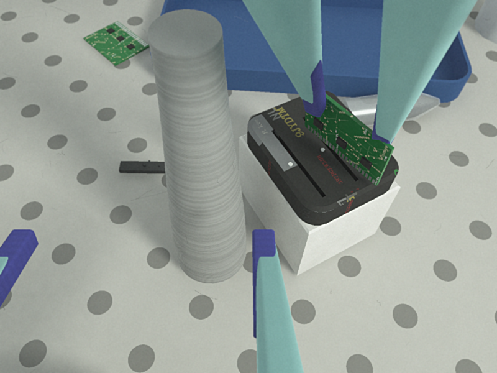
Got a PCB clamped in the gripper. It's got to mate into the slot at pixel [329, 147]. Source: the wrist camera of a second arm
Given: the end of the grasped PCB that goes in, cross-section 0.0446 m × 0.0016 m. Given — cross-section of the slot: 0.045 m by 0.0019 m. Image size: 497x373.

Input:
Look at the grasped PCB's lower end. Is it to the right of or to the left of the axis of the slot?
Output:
Right

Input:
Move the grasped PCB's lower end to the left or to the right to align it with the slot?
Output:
Left

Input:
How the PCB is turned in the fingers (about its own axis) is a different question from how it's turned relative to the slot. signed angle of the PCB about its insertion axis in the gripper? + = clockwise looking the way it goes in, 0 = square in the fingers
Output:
+14°

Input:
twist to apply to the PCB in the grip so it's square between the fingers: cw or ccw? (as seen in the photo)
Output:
ccw

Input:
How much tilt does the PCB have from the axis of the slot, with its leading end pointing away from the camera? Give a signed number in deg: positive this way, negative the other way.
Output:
12

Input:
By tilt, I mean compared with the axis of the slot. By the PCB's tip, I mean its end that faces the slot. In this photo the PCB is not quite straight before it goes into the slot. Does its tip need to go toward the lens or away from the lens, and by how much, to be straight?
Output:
Toward the lens, 12°

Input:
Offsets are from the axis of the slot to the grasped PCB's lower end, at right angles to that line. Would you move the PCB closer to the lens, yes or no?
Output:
No

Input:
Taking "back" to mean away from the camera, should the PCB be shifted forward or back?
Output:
back

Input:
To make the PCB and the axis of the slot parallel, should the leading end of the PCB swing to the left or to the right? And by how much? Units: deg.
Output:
3 degrees left

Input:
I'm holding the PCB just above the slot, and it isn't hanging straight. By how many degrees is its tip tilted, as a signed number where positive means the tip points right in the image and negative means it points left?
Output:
3°

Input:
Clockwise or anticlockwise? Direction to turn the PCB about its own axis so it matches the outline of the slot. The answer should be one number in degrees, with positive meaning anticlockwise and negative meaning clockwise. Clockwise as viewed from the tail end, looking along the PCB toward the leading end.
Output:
-13

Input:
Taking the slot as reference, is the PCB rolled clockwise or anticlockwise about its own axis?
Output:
Anticlockwise
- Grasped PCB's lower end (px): [340, 154]
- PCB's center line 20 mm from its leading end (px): [344, 131]
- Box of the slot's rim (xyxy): [302, 116, 358, 181]
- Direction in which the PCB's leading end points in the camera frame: [0.09, 0.40, 0.91]
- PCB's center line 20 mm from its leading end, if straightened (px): [349, 125]
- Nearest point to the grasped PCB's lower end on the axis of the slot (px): [330, 141]
